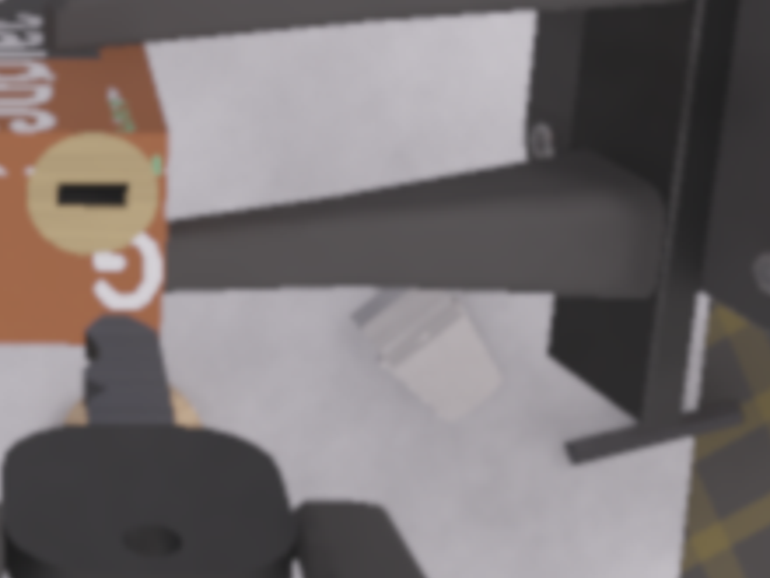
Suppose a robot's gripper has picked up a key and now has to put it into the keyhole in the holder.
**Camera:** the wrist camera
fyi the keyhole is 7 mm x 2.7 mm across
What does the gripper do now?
It's lined up and straight, so push it straight in.
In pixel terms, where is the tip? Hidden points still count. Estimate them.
[113, 327]
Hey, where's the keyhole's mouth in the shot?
[92, 194]
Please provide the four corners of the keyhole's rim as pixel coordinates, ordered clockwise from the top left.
[56, 181], [128, 181], [128, 207], [56, 207]
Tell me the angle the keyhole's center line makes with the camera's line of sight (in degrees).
23
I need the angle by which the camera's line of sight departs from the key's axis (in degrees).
26
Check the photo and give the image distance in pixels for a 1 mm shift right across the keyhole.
10.3
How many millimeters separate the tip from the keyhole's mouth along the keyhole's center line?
29 mm
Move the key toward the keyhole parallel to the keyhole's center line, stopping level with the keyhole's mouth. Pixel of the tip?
[92, 194]
